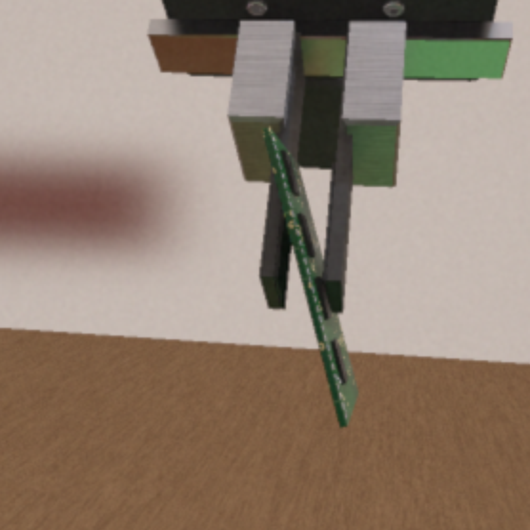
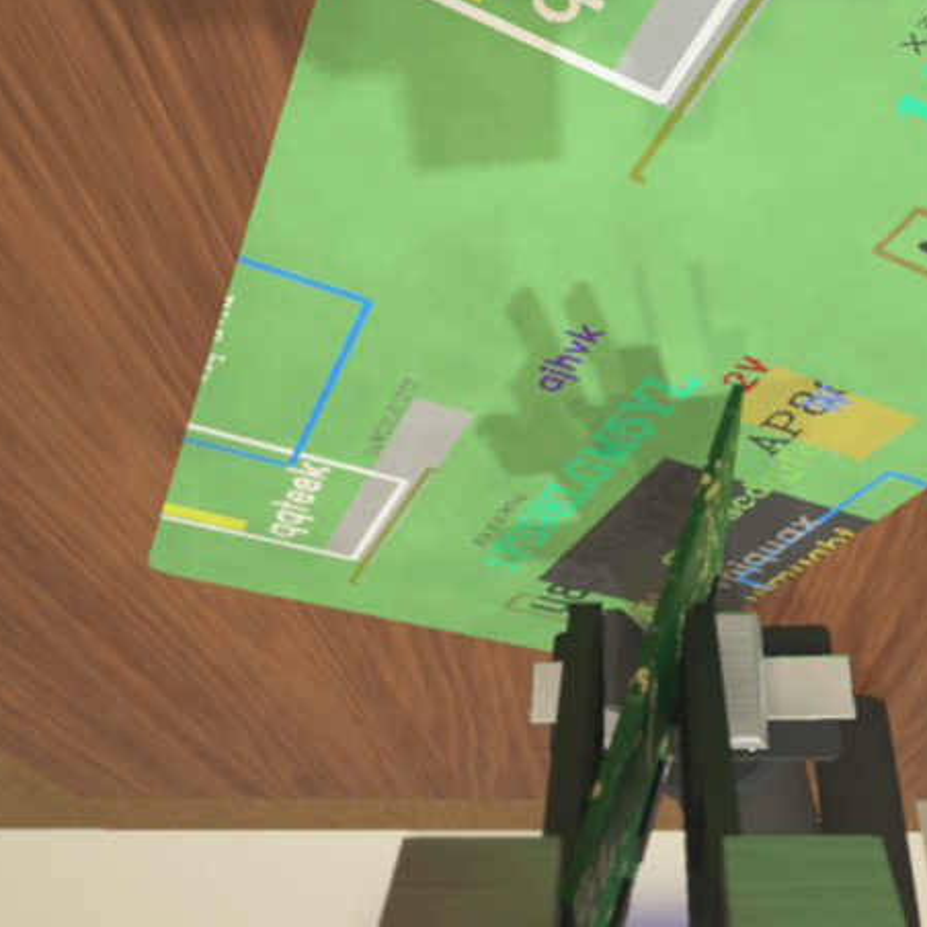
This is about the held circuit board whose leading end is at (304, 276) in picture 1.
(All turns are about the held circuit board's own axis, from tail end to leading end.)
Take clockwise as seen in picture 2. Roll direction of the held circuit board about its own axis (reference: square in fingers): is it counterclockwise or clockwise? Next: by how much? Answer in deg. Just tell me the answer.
Clockwise, 18 degrees

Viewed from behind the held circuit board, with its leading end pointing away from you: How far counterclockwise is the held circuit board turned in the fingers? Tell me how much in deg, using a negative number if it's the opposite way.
-18

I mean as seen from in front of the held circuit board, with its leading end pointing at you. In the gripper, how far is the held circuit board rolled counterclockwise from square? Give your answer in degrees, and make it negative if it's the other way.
18

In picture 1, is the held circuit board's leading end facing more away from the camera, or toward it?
Toward
